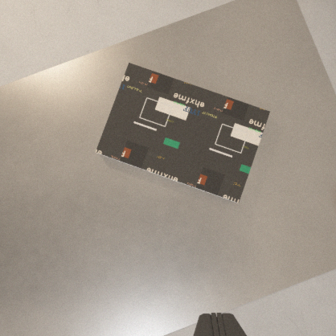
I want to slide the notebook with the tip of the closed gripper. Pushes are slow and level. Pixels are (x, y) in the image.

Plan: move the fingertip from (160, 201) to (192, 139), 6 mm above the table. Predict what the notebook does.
It slides, and turns counterclockwise by about 20° (seen from above).
